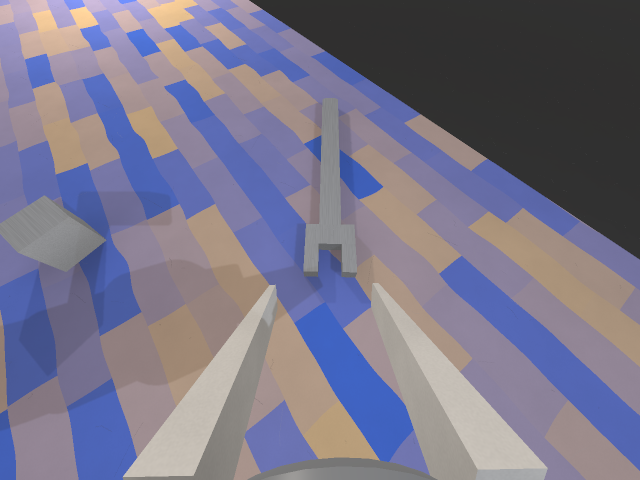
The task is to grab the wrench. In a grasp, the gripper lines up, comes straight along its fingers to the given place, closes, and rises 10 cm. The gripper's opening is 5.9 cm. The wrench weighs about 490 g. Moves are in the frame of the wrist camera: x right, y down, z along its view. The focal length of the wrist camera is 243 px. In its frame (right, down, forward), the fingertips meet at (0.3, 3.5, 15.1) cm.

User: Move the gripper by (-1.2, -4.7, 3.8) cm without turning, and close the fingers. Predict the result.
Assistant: The fingers miss it, and close on air.

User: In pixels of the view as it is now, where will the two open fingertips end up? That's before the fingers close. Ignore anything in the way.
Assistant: (269, 224) and (345, 223)

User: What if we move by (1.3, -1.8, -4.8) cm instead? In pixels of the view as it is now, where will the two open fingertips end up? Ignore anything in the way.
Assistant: (286, 281) and (425, 278)

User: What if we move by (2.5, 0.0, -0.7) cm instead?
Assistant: (316, 299) and (415, 297)
